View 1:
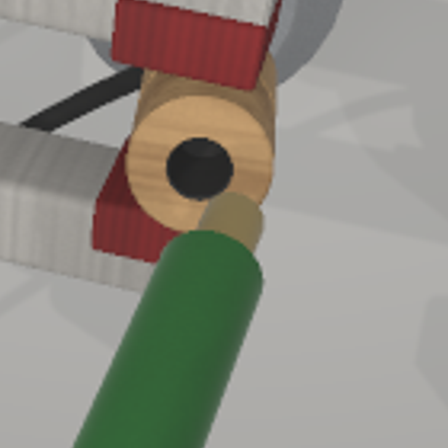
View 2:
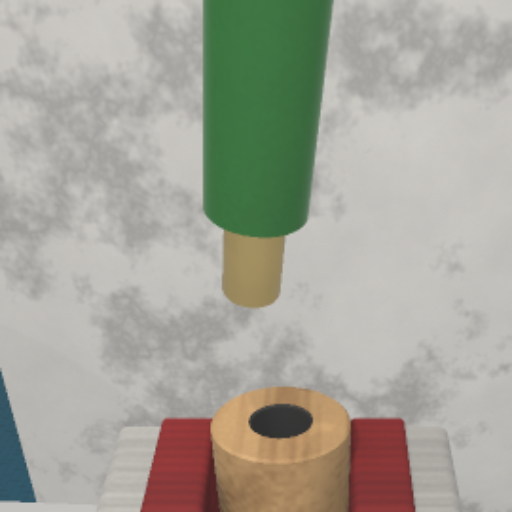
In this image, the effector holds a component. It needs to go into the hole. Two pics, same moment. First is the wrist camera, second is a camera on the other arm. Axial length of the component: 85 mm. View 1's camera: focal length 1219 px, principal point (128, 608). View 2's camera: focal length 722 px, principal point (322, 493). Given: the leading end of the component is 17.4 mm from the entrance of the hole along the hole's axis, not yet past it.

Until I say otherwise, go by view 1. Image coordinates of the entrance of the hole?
(199, 169)
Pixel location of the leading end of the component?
(234, 218)
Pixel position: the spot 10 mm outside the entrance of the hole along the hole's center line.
(194, 207)
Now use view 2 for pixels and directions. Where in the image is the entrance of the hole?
(280, 420)
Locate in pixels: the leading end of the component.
(251, 291)
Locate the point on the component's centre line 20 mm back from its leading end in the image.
(259, 141)
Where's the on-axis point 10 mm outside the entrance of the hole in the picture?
(278, 358)
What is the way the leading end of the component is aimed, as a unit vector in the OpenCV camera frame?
[-0.12, 0.65, 0.75]
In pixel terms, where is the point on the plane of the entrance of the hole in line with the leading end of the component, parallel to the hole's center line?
(258, 402)
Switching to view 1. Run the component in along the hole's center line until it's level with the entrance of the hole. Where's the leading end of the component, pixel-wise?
(240, 150)
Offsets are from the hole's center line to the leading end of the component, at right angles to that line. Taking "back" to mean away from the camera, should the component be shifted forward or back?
back
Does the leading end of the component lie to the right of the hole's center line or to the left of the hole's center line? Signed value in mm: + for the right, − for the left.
5.3
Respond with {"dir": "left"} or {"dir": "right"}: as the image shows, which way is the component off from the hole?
{"dir": "right"}
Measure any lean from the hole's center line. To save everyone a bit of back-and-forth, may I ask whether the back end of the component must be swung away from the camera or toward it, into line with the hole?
Toward
